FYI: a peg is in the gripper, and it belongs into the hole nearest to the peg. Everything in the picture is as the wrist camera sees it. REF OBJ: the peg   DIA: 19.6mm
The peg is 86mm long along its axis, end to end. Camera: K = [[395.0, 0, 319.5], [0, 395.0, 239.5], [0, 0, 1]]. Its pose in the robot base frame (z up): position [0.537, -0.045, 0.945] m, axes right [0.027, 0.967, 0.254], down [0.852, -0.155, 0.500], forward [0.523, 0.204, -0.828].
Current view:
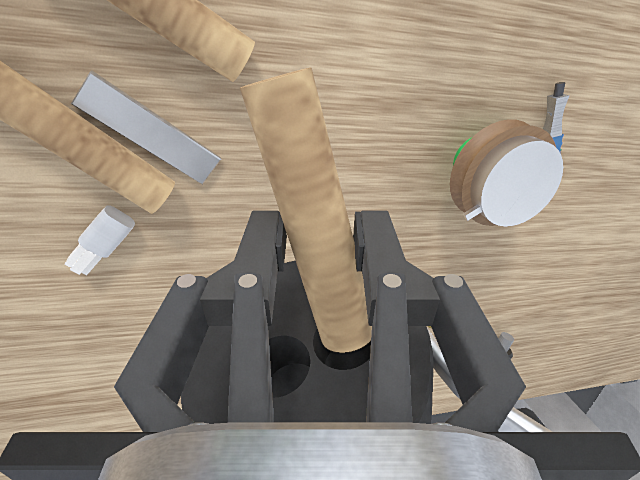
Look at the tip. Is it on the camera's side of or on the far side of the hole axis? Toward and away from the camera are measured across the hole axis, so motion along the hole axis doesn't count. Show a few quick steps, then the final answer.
Tip at (348, 332), hole at (344, 339)
Gap along the axis ≈ 5.9 mm
Pushed straight in, it lands at (350, 341)
Its miss has a component of 3.3 px towards the camera
Scale that way ≈ 2.43 px/mm
Offset = 3.3 / 2.43 = 1.4 mm
Answer: Camera's side

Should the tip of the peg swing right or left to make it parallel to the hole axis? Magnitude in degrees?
1° left

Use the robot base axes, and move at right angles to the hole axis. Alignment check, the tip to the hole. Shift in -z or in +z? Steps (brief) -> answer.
Move right ≈ -1.7 mm, along [-0.20, 0.97, 0.12]
Move away from the camera ≈ 1.4 mm, along [-0.21, 0.08, -0.97]
z: -1.7 × 0.12 + 1.4 × -0.97 = -1.6 mm
Answer: -z

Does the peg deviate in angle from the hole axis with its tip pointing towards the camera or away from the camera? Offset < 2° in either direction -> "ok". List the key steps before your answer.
If it were straight, the peg would be seen about 32° from end-on
It's seen about 52° from end-on
Its tail end leans 52 - 32 = 20° away from the camera, so its tip points towards the camera
Answer: Towards

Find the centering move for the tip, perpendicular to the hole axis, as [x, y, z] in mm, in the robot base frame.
[0.1, -1.6, -1.5]

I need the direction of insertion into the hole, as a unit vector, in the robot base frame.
[0.96, 0.22, -0.19]

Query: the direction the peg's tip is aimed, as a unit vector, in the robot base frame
[0.97, 0.19, 0.15]
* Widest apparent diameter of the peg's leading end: 55 px
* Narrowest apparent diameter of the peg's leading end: 35 px
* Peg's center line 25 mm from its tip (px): (331, 273)
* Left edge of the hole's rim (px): (313, 347)
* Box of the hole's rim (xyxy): [313, 311, 377, 369]
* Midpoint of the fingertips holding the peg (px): (320, 223)
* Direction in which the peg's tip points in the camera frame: [0.25, 0.87, 0.42]
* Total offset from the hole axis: 2.2 mm
